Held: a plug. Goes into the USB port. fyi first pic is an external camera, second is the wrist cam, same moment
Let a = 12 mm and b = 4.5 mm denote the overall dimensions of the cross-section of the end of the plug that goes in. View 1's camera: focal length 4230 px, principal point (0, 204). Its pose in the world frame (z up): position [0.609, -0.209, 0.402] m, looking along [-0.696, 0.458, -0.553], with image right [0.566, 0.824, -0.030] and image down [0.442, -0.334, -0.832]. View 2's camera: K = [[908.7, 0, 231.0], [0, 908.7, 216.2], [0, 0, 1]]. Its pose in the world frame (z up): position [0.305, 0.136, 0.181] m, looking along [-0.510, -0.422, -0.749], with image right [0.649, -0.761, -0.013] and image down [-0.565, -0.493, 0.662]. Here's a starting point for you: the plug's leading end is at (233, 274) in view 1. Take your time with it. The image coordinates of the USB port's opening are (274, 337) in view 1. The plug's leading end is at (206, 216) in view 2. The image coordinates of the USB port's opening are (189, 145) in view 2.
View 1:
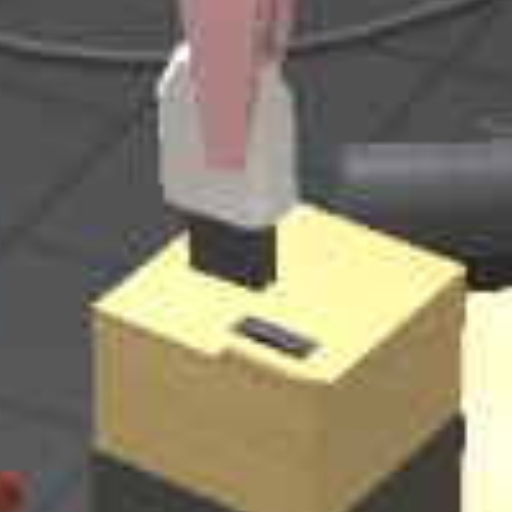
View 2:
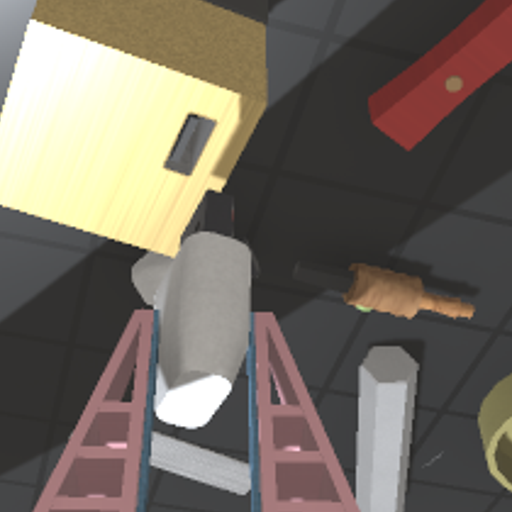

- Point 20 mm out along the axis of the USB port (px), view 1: (275, 217)
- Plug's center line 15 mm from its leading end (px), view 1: (228, 181)
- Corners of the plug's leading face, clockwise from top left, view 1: (188, 269), (207, 254), (278, 279), (259, 295)
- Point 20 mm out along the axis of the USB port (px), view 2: (182, 226)
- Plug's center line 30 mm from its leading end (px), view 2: (195, 372)
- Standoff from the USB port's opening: 11.9 mm
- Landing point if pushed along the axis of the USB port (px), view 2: (209, 169)
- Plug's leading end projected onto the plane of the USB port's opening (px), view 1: (233, 345)
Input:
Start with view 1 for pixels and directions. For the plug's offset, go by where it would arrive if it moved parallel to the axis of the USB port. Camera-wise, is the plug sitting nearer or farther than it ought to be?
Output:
nearer
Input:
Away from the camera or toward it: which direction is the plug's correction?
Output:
Away from the camera.
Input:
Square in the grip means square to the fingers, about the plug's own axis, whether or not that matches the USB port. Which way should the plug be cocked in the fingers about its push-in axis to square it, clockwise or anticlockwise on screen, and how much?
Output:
anticlockwise, 21°
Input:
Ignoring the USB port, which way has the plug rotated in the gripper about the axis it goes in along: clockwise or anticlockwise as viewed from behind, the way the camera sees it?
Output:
clockwise
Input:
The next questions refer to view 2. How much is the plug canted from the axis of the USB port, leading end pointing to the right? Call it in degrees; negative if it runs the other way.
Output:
1
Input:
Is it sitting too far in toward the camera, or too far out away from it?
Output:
Too far out away from it
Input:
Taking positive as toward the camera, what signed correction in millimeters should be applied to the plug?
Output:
+4.9 mm
